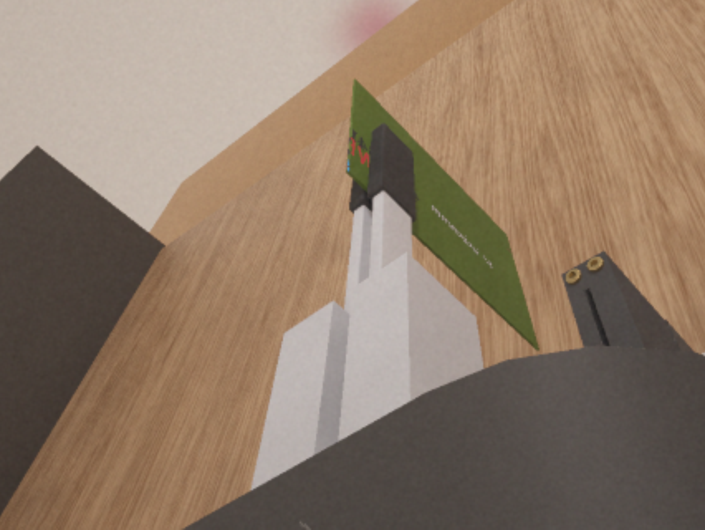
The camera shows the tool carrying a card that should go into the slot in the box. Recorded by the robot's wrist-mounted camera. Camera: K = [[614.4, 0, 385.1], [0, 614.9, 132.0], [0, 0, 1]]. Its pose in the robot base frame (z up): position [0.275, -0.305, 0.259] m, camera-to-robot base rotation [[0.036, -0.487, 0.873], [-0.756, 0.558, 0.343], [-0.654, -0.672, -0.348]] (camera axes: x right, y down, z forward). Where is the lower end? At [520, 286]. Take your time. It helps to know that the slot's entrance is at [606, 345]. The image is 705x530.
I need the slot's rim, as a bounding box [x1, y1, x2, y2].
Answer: [584, 288, 634, 417]
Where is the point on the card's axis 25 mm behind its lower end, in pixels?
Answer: [477, 243]
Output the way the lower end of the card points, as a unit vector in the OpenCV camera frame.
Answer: [0.65, 0.65, 0.39]
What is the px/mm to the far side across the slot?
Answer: 2.4
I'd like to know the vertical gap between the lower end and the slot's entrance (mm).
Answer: 35.4
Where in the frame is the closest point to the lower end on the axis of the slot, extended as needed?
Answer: [549, 285]
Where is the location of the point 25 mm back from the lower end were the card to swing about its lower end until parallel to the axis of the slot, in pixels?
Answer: [476, 241]
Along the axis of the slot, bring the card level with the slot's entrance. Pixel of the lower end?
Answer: [577, 344]
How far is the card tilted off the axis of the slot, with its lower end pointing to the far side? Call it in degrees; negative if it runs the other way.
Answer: +2
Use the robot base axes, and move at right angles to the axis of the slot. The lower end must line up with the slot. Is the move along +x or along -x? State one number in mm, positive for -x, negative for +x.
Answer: +6.2
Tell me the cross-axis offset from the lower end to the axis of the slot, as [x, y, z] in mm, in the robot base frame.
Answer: [-6.2, -9.9, 0.0]
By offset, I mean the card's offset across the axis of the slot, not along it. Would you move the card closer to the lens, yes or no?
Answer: Yes
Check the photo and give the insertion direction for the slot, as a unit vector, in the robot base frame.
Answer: [0.00, 0.00, -1.00]
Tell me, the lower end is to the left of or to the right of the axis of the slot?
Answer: left
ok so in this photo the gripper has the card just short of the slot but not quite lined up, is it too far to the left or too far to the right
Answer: too far to the left
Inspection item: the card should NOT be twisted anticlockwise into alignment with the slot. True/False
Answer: True
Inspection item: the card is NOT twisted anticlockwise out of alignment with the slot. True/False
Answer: False
